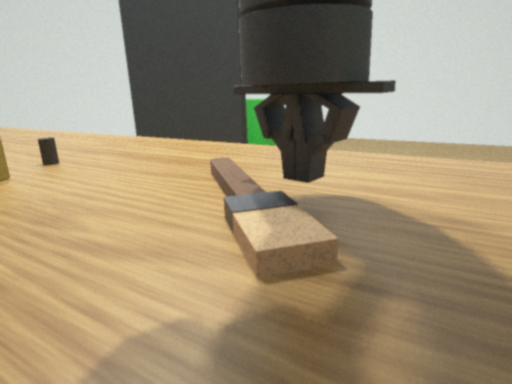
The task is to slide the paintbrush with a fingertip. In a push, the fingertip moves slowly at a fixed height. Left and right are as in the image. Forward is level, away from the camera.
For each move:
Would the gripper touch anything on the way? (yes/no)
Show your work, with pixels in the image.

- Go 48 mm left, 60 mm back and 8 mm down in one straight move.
Path of the gripper's tip: [303, 177] to [220, 227]
Height above the table: 16 mm to 8 mm
After 27 mm, a finger hits the paintbrush at [257, 193].
Answer: yes
